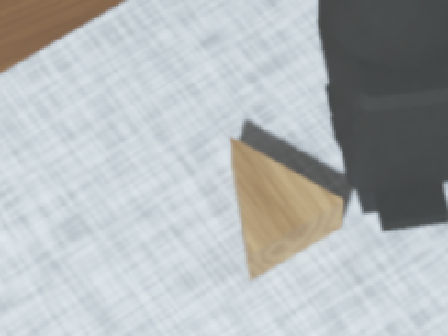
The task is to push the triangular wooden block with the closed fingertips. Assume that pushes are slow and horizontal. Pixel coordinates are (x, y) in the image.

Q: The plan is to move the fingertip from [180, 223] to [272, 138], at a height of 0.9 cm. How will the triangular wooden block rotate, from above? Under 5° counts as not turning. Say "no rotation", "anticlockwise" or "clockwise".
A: clockwise
